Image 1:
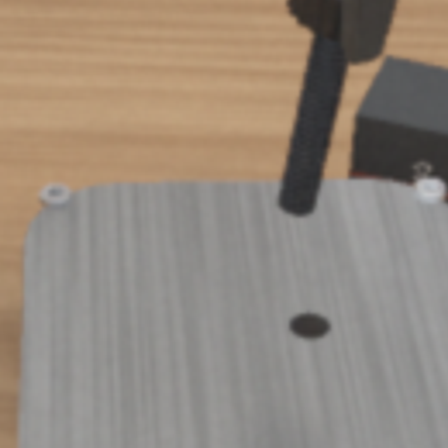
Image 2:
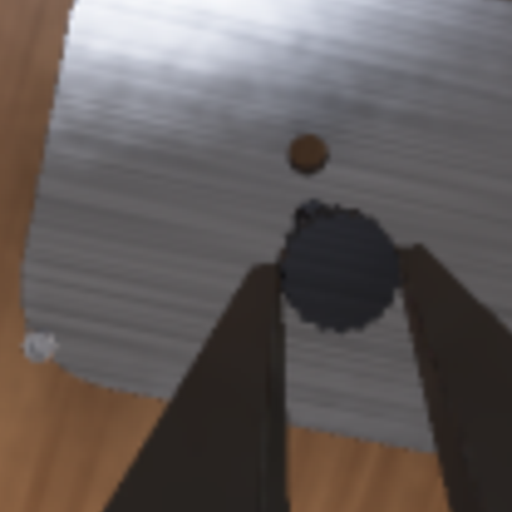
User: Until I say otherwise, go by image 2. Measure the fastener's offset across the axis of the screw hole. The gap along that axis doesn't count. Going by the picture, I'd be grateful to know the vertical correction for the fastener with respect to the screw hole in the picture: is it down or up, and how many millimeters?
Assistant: Up, 4 mm
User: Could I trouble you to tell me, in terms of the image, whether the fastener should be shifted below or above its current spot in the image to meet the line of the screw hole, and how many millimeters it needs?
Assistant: Above, 4 mm
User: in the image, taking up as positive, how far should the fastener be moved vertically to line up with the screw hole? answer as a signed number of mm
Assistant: +4 mm
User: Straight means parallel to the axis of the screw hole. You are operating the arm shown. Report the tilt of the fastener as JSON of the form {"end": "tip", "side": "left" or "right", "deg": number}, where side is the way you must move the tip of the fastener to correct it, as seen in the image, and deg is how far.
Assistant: {"end": "tip", "side": "right", "deg": 4}
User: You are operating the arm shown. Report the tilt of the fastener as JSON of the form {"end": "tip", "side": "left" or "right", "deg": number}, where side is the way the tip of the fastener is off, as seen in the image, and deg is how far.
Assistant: {"end": "tip", "side": "left", "deg": 4}
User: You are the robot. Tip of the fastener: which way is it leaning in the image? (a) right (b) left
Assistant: b
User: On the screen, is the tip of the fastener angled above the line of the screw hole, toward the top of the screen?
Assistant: No
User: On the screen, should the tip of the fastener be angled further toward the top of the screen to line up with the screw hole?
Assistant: Yes
